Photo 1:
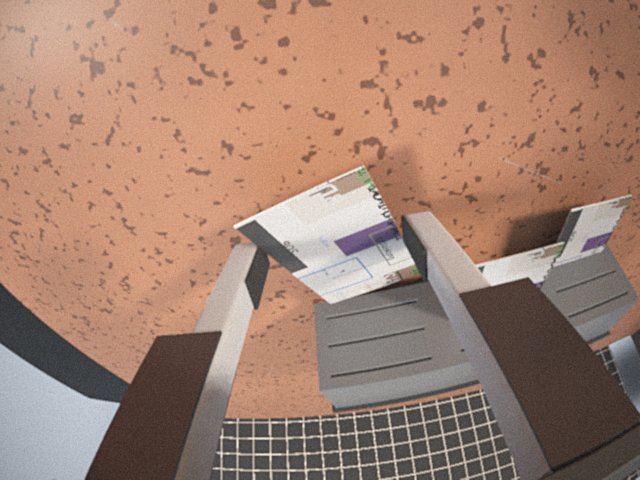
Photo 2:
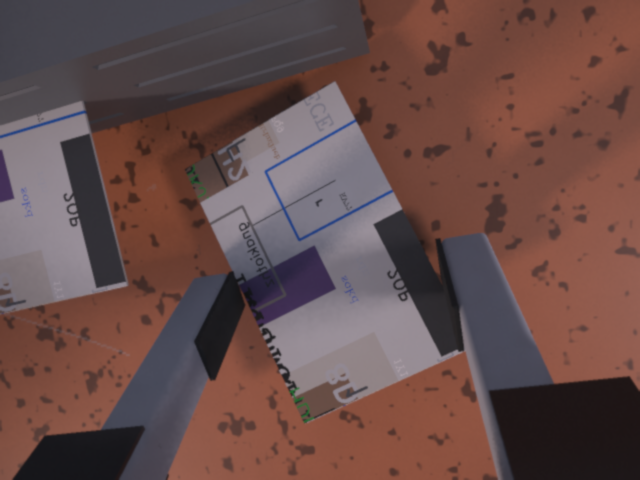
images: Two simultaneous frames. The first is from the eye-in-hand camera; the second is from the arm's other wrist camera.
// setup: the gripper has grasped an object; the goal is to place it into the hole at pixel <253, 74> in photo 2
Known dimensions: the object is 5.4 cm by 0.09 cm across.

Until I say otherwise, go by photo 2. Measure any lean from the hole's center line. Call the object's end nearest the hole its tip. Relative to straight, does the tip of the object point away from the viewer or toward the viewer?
away

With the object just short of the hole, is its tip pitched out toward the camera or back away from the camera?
Back away from the camera

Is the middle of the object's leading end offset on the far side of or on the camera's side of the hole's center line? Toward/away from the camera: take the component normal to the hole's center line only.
far side

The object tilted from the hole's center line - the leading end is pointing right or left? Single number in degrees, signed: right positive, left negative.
-12.8
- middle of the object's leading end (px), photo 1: (374, 288)
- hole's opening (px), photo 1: (371, 309)
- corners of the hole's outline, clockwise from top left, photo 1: (327, 316), (414, 300), (415, 301), (327, 318)
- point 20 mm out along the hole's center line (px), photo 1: (367, 292)
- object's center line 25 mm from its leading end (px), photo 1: (357, 270)
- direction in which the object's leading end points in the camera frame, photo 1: [0.46, 0.49, 0.74]
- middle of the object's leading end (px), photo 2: (257, 126)
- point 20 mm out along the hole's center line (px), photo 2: (269, 141)
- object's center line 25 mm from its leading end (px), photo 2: (293, 198)
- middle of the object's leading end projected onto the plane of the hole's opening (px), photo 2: (247, 82)
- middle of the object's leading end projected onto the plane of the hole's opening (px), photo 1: (376, 301)

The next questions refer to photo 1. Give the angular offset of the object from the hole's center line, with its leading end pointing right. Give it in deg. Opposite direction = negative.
14.8

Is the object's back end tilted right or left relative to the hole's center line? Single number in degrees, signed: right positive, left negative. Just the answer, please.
-14.8
